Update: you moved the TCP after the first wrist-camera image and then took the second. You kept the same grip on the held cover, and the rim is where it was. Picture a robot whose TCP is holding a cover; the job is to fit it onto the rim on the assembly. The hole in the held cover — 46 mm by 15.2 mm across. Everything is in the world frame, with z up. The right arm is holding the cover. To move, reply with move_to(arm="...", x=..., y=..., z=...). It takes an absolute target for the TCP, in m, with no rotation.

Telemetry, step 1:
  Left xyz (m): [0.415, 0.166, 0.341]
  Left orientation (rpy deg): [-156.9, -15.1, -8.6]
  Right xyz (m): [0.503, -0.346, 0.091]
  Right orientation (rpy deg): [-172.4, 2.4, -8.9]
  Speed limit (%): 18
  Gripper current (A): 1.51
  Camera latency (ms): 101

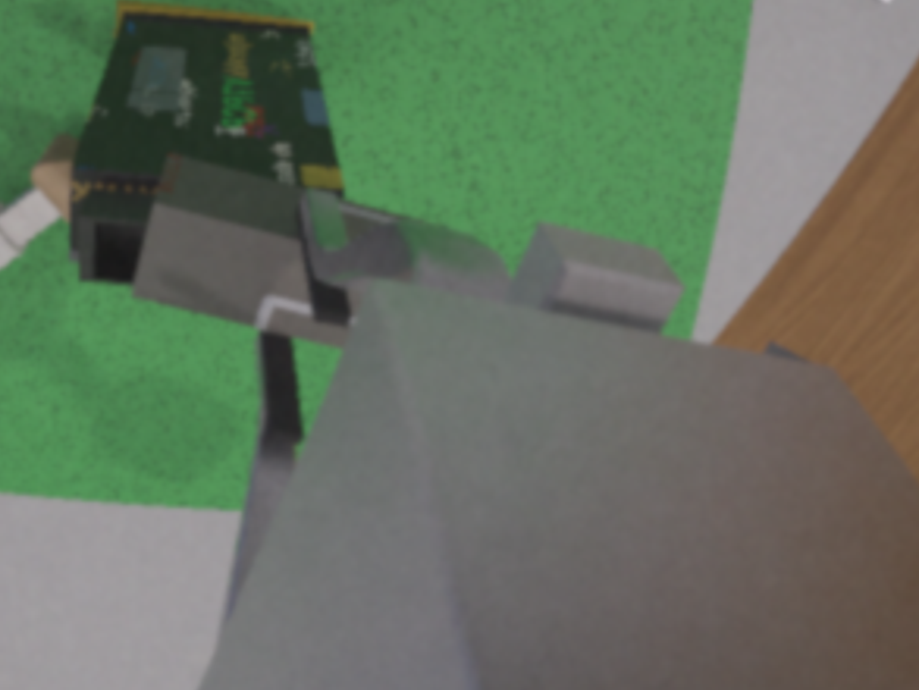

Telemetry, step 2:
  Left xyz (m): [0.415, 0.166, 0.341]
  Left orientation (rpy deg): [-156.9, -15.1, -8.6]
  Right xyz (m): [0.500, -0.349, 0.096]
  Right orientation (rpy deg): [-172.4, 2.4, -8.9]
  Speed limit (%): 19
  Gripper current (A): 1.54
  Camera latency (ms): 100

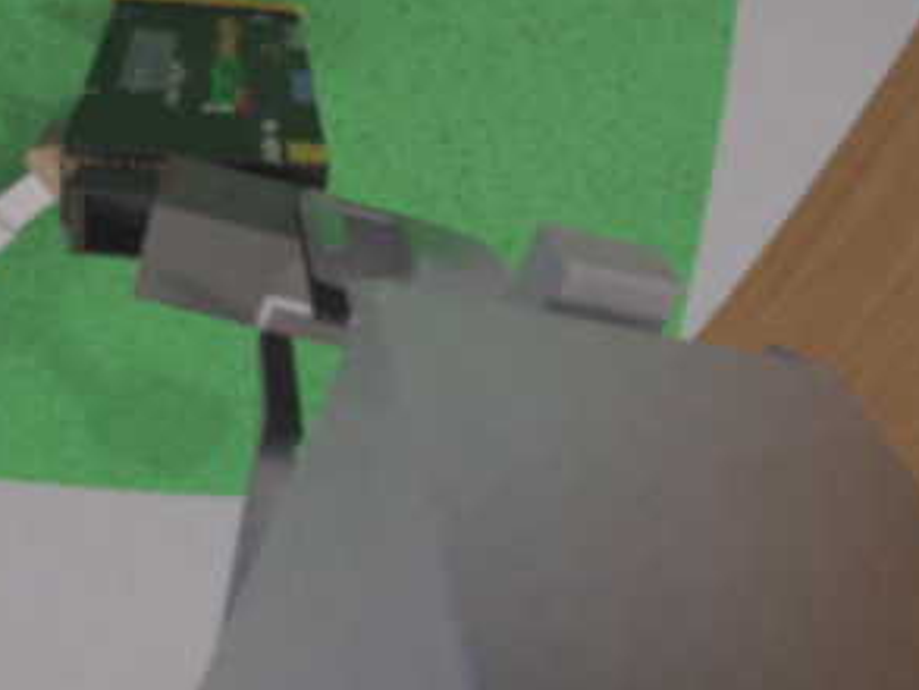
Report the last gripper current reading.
1.54 A
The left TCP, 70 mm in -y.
move_to(arm="left", x=0.415, y=0.096, z=0.341)
